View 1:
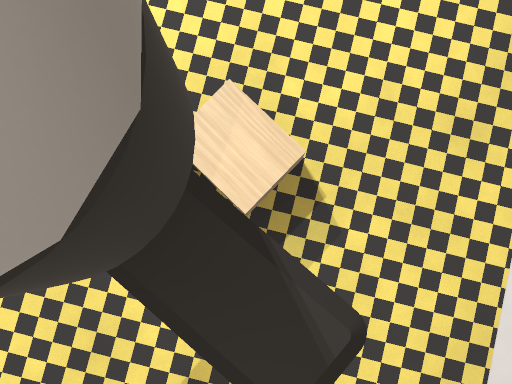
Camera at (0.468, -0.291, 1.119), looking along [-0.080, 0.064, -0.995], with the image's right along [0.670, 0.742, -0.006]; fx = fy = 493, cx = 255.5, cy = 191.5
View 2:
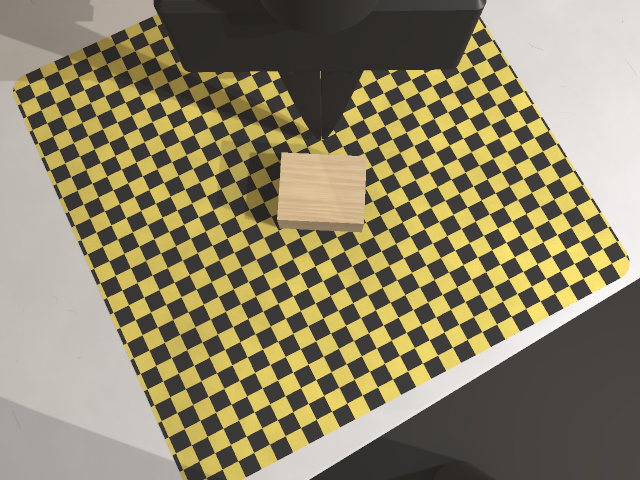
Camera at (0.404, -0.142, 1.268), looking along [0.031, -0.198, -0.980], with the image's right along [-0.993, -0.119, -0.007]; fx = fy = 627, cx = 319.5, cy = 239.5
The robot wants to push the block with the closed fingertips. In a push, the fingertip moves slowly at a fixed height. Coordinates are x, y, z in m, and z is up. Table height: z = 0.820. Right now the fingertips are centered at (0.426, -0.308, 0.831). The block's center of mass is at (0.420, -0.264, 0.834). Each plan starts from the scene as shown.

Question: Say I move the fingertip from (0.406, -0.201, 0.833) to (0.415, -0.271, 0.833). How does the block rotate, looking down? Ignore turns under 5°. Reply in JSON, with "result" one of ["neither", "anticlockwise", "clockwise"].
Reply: {"result": "anticlockwise"}

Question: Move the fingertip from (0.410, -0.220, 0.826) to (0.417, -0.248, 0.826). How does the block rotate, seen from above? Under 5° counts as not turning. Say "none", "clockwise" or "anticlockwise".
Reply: none

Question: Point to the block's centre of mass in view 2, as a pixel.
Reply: (322, 193)

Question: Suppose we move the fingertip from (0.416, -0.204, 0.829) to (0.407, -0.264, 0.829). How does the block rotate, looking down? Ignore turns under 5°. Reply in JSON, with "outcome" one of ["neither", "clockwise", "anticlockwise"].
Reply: {"outcome": "anticlockwise"}

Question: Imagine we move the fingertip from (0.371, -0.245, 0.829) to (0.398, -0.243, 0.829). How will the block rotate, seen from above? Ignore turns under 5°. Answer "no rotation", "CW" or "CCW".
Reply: CW

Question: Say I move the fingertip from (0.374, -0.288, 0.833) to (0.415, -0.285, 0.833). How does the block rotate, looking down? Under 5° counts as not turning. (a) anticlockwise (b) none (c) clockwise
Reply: a

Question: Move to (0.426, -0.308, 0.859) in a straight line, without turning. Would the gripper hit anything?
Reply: No.

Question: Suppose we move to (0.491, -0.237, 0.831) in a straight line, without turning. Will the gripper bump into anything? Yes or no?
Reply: Yes

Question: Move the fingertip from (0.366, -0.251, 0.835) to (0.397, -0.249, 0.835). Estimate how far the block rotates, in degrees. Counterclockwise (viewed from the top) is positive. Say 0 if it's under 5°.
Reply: -10

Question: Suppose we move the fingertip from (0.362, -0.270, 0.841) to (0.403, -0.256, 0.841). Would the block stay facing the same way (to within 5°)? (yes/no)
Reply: no

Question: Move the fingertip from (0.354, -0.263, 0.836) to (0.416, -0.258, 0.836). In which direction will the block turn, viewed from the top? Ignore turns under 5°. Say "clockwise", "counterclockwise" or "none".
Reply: clockwise

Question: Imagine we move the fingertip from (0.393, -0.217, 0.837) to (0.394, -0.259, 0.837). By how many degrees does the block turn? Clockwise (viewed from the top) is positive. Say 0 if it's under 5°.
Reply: -23

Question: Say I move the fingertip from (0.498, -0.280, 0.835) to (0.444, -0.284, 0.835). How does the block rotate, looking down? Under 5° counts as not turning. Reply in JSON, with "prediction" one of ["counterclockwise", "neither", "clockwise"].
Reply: {"prediction": "clockwise"}

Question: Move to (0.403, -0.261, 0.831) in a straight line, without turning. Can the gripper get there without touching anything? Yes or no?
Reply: No
